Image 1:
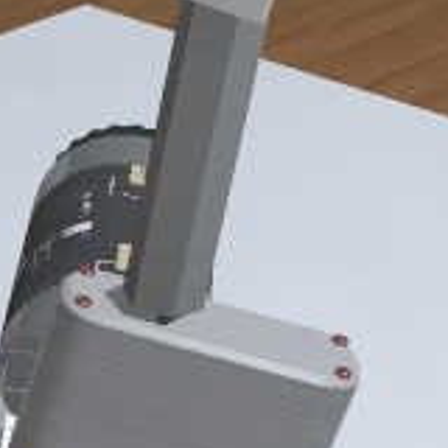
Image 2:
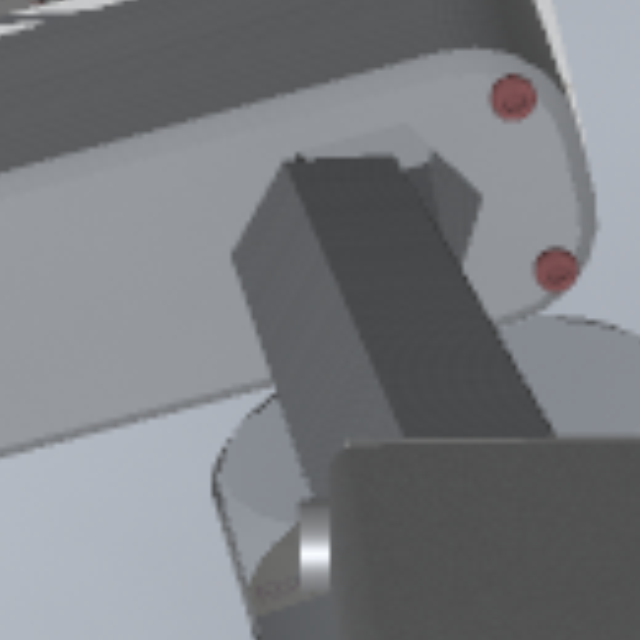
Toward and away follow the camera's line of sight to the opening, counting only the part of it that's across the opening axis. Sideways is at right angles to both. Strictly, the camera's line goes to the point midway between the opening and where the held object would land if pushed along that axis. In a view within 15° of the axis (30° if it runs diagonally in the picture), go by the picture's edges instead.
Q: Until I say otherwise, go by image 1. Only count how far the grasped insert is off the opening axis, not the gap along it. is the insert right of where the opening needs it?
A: yes
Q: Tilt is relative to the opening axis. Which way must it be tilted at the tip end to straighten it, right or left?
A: left
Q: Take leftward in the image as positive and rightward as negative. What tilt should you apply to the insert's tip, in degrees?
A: 7°
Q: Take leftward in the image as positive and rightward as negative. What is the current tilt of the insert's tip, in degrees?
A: -7°
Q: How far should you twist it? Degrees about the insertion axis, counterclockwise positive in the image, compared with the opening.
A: +15
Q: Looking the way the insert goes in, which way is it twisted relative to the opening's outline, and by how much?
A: Clockwise, 15°
